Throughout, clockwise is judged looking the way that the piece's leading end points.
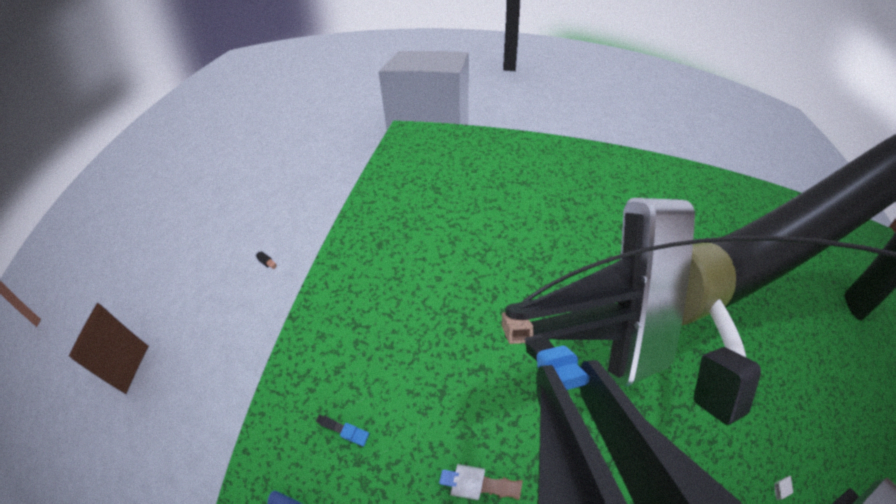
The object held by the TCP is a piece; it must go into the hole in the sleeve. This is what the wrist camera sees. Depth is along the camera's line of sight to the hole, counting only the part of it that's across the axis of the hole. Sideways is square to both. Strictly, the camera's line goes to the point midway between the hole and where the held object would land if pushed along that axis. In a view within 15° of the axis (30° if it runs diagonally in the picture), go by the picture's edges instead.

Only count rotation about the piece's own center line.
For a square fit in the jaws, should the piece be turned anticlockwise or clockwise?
Clockwise
